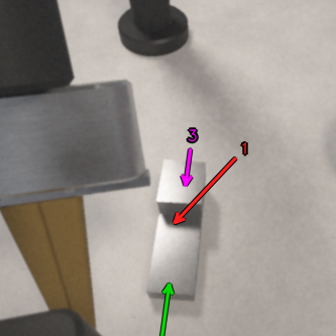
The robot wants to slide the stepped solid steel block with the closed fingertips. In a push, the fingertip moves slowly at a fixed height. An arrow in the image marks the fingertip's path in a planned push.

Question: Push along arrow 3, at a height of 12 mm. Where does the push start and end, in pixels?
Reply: From (190, 149) to (185, 184)

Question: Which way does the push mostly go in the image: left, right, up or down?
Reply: down

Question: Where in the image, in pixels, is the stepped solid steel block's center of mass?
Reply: (180, 218)

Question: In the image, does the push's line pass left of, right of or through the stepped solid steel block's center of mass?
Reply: Through it

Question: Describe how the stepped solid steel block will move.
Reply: It slides along with almost no turn.
